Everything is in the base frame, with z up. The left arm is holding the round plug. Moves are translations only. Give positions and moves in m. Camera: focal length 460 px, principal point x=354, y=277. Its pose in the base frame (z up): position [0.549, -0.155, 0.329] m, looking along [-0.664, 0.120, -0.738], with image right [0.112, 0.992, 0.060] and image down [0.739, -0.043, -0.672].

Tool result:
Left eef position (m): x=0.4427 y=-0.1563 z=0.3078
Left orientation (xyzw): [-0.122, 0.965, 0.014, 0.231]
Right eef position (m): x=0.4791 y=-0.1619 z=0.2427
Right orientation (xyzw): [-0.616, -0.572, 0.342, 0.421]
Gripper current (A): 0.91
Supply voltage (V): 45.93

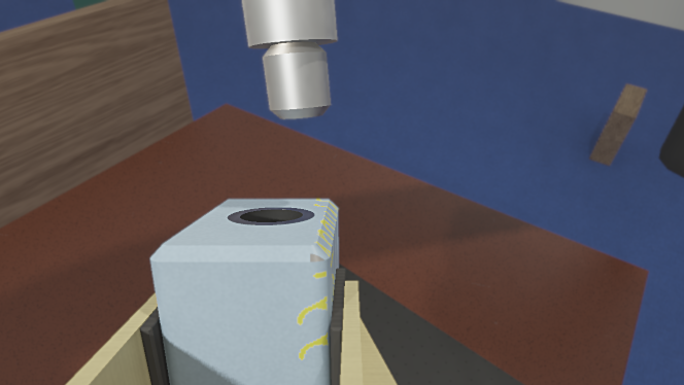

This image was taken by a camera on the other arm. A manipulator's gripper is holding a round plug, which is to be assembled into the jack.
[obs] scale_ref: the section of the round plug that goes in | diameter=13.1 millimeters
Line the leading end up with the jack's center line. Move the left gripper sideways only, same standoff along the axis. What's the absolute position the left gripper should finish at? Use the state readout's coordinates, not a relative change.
x=0.4467 y=-0.1637 z=0.3099
